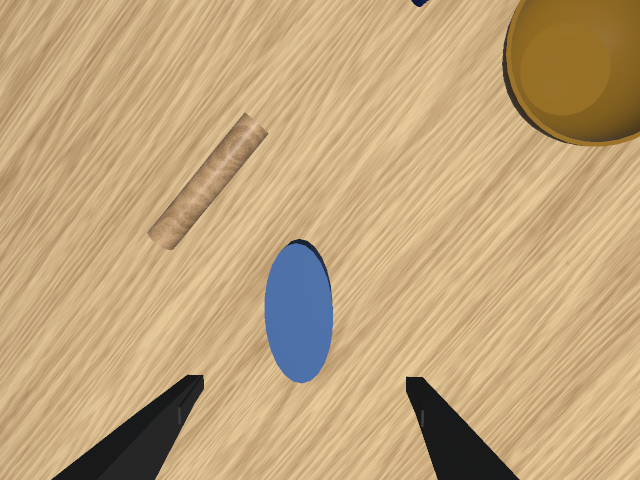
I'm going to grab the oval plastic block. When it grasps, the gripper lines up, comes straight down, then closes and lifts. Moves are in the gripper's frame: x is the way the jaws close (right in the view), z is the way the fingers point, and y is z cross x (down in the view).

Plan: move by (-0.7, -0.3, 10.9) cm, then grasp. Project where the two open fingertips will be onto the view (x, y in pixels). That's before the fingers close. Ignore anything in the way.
(242, 307) and (364, 307)

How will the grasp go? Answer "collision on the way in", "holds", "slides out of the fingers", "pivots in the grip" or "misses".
holds
